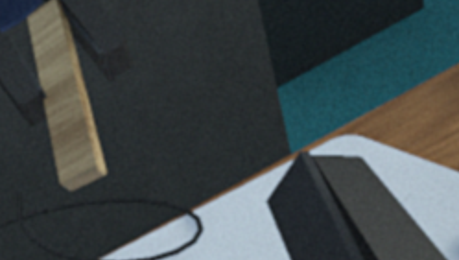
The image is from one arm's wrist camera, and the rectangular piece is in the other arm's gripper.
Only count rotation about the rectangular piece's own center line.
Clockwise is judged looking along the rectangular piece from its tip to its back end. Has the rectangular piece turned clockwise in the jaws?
No

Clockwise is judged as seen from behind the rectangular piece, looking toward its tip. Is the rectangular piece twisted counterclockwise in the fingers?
No

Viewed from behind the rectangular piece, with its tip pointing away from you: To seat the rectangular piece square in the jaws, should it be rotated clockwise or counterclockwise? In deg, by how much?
15° counterclockwise
